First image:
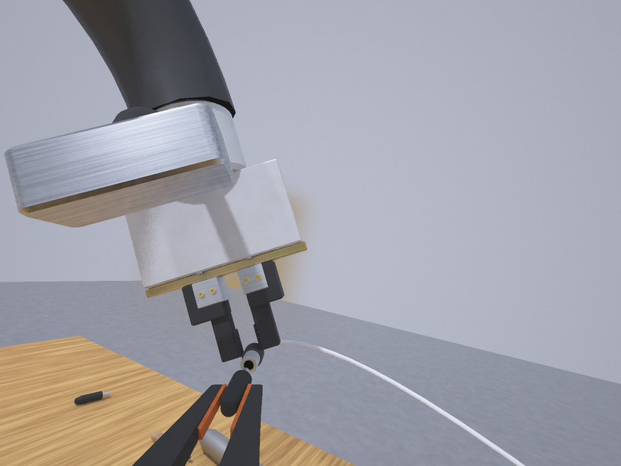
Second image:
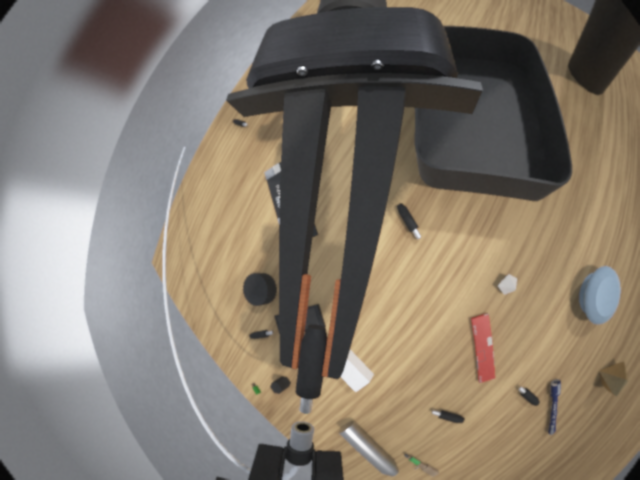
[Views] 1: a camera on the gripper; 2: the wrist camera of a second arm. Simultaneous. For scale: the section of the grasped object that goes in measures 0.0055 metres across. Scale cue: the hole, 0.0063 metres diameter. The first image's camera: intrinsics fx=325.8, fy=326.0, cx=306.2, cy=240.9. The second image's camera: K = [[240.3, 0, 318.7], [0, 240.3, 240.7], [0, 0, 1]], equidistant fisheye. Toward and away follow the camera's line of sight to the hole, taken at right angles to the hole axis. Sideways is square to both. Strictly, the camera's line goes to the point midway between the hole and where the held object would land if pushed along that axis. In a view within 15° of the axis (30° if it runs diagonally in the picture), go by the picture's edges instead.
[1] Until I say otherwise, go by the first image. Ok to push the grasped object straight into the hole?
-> Yes. It's lined up and straight, so push it straight in.
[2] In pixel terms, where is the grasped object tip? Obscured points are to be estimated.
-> [245, 371]
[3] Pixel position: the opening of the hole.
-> [248, 365]
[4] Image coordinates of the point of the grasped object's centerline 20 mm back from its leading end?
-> [238, 387]
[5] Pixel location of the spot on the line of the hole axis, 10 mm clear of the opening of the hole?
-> [245, 371]
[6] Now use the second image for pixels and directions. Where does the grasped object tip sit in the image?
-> [305, 411]
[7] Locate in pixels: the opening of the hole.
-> [303, 427]
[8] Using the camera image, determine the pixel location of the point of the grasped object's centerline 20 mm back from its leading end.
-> [310, 375]
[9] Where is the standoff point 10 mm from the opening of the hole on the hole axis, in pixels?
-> [305, 412]
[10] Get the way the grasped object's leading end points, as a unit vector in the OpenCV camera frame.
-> [-0.13, 0.99, -0.08]
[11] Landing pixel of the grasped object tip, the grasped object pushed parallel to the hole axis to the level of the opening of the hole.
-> [303, 427]
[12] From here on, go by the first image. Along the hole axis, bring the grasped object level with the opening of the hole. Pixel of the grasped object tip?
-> [248, 365]
